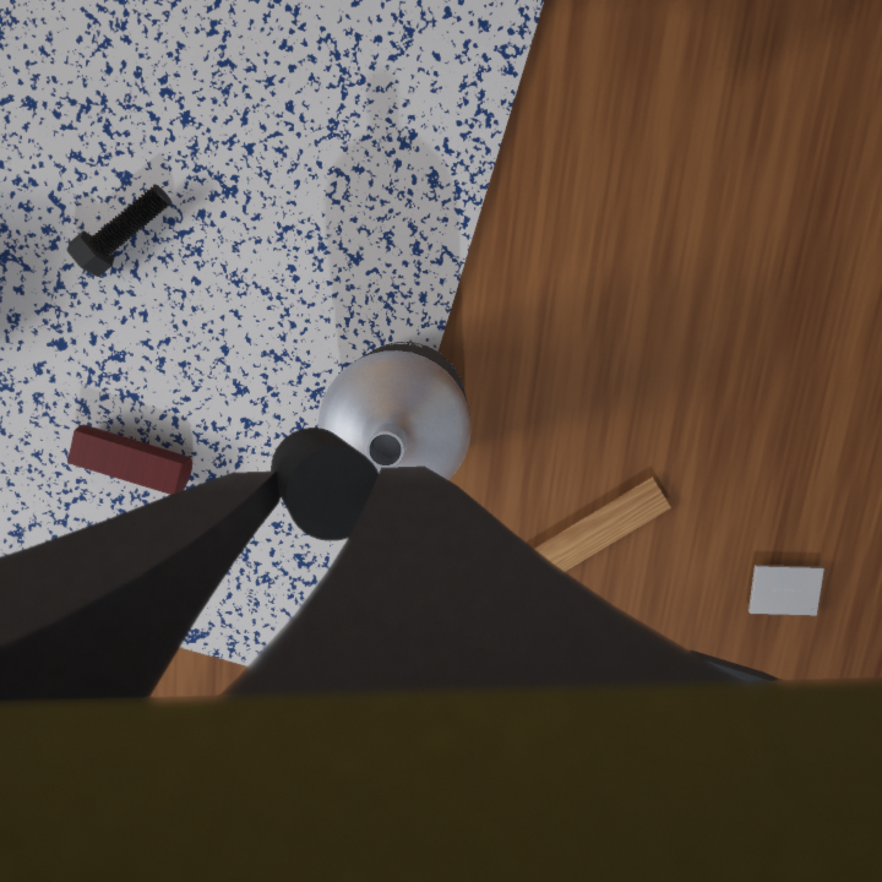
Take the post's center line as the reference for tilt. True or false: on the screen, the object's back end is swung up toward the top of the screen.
True

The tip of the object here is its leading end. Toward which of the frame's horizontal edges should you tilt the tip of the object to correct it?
Toward the top edge

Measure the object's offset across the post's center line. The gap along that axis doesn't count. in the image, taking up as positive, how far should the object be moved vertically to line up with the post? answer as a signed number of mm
-9.6 mm

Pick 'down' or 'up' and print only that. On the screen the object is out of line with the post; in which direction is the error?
up

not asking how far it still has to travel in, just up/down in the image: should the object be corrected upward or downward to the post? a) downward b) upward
a

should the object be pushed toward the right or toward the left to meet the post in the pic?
toward the right

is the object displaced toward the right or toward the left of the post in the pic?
toward the left

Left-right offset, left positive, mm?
9.6 mm

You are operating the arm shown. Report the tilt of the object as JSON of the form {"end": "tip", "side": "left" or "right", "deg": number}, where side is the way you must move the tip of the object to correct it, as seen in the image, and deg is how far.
{"end": "tip", "side": "right", "deg": 21}
